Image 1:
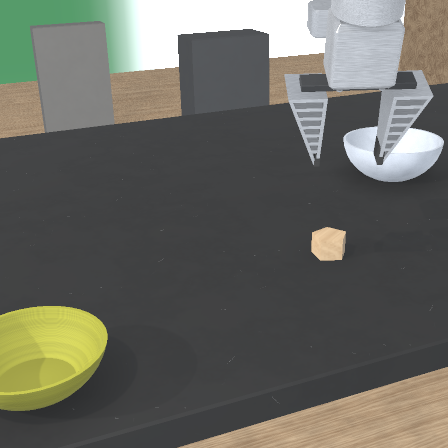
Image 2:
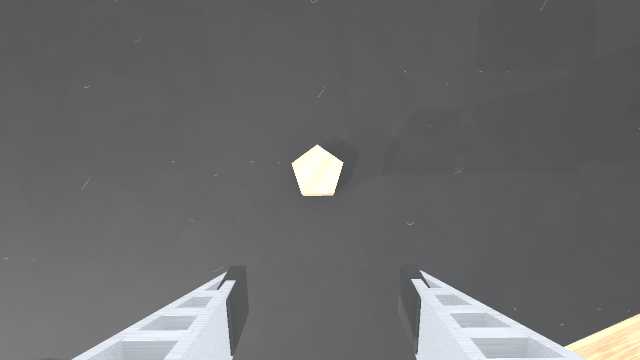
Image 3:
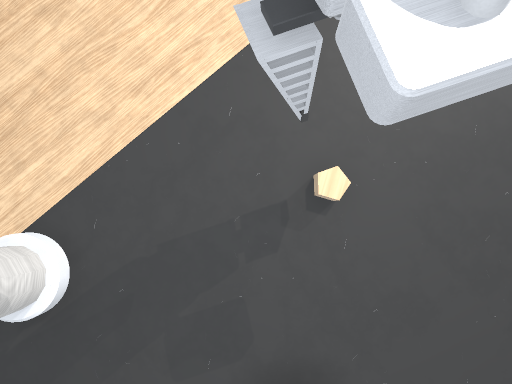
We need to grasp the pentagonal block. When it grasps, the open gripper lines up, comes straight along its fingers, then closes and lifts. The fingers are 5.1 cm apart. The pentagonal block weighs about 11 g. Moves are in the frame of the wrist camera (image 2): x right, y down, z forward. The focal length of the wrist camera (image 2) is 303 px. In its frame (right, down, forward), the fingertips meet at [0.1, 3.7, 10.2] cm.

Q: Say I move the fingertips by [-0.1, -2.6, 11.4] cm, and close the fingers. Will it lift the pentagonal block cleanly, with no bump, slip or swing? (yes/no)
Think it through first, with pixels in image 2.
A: Open fingertips: [284, 195] and [355, 194]
Their height above the table: 1.3 cm
Way in: clear.
The fingers overlap it by 0.9 cm from their tips.
Width at the pads: 2.5 cm
Once gripped, the pads press on it about 20° from head-on.
Weight: about 11 g
Center of mass: [317, 173]
The pads can hold that.
Answer: yes

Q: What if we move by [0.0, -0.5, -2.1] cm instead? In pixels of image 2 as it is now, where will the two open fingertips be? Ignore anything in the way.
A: [229, 300] and [418, 298]

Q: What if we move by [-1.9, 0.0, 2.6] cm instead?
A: [218, 267] and [338, 266]

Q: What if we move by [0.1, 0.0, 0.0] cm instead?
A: [250, 289] and [401, 288]

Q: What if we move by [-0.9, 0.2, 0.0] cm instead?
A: [220, 296] and [371, 295]

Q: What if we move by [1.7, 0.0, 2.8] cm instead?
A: [302, 266] and [421, 265]

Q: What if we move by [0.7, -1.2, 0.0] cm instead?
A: [268, 253] and [419, 252]

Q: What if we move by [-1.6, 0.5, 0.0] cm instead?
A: [201, 303] and [352, 301]

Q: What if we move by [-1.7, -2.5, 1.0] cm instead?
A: [209, 213] and [346, 212]
